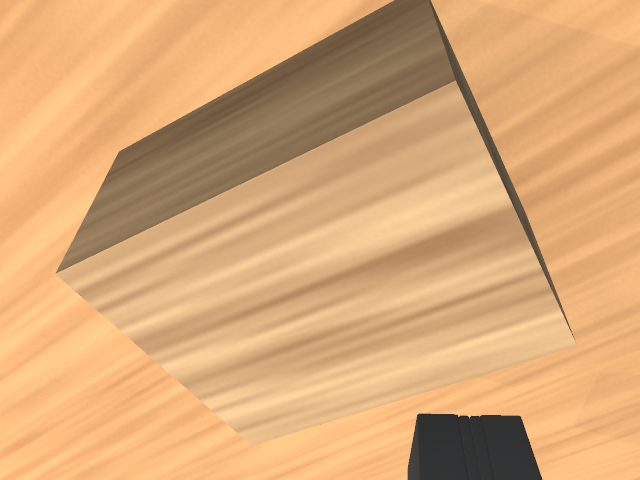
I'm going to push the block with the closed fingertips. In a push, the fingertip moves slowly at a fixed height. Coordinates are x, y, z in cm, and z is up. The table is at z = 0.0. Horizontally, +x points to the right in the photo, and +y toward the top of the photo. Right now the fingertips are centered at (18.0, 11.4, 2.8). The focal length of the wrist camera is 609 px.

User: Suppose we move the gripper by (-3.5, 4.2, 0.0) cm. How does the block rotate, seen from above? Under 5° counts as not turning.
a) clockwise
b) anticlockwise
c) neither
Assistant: a
